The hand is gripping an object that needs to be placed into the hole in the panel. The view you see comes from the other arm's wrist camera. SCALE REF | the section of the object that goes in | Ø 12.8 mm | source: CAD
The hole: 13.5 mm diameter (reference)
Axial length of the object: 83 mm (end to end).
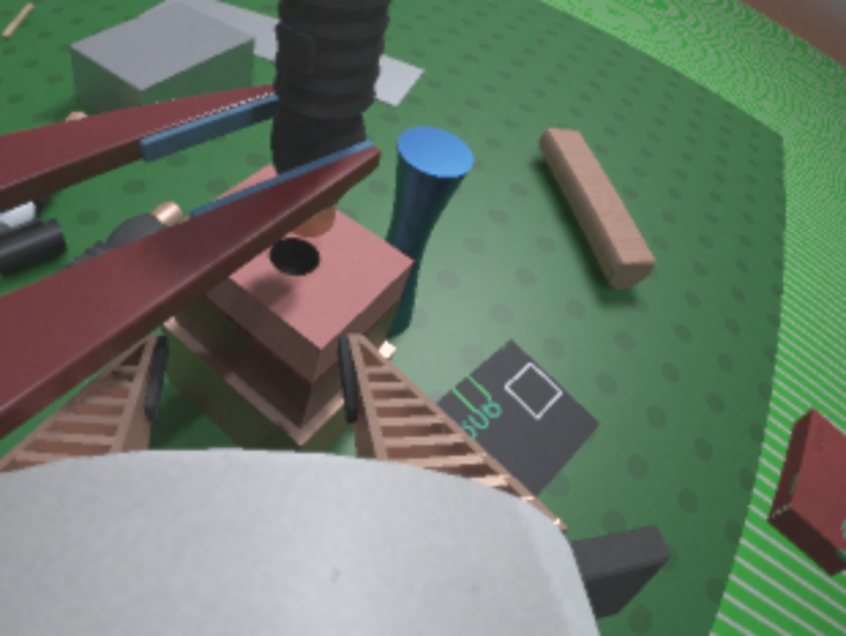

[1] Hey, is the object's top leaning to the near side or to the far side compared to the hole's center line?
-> near side

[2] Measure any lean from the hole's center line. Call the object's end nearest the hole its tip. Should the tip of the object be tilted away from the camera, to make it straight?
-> No

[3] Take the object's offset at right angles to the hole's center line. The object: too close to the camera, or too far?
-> Too close

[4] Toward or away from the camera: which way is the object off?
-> Toward the camera
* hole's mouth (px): [294, 256]
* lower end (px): [308, 218]
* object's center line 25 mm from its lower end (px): [318, 138]
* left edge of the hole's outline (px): [269, 252]
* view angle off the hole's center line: 42 degrees
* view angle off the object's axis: 43 degrees
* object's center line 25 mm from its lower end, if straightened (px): [321, 135]
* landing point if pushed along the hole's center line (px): [300, 263]
